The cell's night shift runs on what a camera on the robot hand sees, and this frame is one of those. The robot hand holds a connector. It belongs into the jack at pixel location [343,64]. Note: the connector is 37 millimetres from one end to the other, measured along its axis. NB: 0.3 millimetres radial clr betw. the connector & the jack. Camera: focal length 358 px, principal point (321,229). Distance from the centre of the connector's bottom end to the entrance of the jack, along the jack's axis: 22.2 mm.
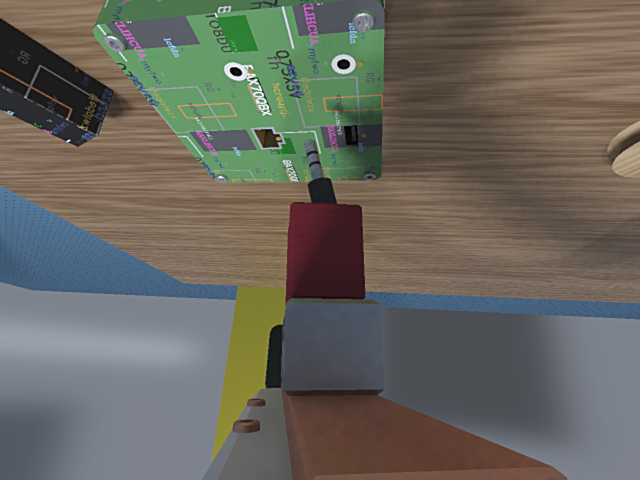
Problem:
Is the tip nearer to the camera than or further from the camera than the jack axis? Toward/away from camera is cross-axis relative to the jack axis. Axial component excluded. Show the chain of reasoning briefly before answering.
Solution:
Tip at (309,141), jack at (343,64)
Gap along the axis ≈ 22.2 mm
Pushed straight in, it lands at (314,84)
Its miss has a component of 21.8 px further from the camera
Scale that way ≈ 2.48 px/mm
Offset = 21.8 / 2.48 = 8.8 mm
So: Further

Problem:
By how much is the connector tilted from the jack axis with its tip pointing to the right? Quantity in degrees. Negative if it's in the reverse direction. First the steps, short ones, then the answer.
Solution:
Tip at (309,141)
20 mm back along its center line: (324,202)
If it were straight, that would be at (303,201)
The difference has a component of 20.1 px to the right
At about 3.56 px/mm, that's 20.1 / 3.56 = 5.6 mm
Its rear end leans asin(5.6 / 20) = 16° that way, so its tip points to the left
So: -16

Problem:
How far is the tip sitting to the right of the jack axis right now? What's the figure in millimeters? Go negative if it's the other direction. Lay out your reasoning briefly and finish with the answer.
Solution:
Tip at (309,141), jack at (343,64)
Gap along the axis ≈ 22.2 mm
Pushed straight in, it lands at (314,84)
Its miss has a component of 27.7 px to the left
Scale that way ≈ 3.21 px/mm
Offset = 27.7 / 3.21 = 8.6 mm
So: -8.6

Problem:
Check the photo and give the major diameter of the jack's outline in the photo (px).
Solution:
14 px

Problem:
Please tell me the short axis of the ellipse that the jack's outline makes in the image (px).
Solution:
11 px

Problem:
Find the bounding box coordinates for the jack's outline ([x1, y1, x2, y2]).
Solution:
[336, 58, 350, 69]

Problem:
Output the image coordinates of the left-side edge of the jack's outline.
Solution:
(336,63)

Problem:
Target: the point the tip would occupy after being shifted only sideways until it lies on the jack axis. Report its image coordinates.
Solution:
(340,125)

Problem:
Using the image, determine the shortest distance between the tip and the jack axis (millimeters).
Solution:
12.3 mm
